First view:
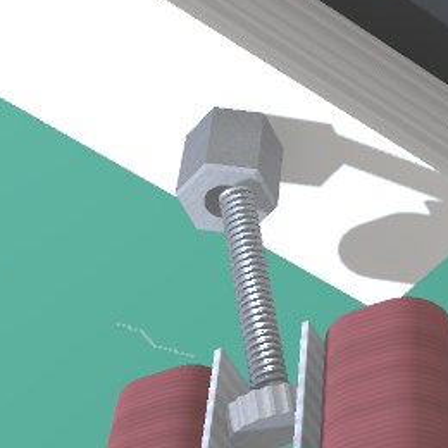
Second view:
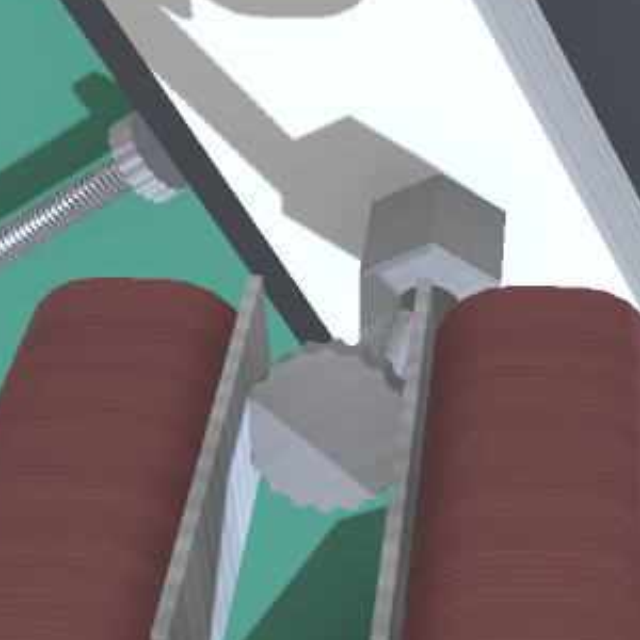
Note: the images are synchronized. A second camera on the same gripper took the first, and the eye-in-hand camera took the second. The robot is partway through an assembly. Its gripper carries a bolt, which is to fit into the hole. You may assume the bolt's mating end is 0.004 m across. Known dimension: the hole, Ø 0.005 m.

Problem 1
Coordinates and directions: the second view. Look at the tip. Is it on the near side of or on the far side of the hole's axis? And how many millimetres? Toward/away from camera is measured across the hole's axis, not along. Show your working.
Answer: The second view: tip at x=400, y=334, hole at x=428, y=314
The first view: tip at x=236, y=194, hole at x=226, y=202
Let g be the gap along the axis, d the offset away from the second view's camera, and s the offset to the right in the second view
s ≈ -1.8 mm
In the second view it looks 1.7 mm out along the axis: 0.56 g + 0.83 d + 0.01 s = 1.7
In the first view it looks -1.0 mm out along the axis: 0.69 g - 0.66 d + 0.31 s = -1.0
Solving: g = 0.8 mm, d = 1.5 mm
Answer: far side, 1.5 mm

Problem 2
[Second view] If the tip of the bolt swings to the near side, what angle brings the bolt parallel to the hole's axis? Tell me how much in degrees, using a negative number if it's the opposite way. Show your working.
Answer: Tip at x=400, y=334
20 mm back along its center line: x=348, y=403
If it were straight, that would be at x=374, y=517
The difference has a component of 93.8 px to the near side
At about 12.64 px/mm, that's 93.8 / 12.64 = 7.4 mm
Its back end leans asin(7.4 / 20) = 22° that way, so its tip points to the far side
Answer: 22
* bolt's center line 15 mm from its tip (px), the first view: x=258, y=321
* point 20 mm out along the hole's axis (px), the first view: x=206, y=342
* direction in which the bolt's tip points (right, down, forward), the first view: [-0.23, -0.77, 0.60]
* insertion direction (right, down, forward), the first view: [-0.01, -0.53, 0.84]
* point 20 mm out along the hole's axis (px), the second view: x=406, y=494
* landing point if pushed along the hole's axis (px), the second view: x=401, y=328
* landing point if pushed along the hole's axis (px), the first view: x=236, y=189

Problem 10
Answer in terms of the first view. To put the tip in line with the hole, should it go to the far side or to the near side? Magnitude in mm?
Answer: far side, 2.1 mm

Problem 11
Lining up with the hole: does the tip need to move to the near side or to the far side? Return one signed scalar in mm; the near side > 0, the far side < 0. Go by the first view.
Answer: -2.1
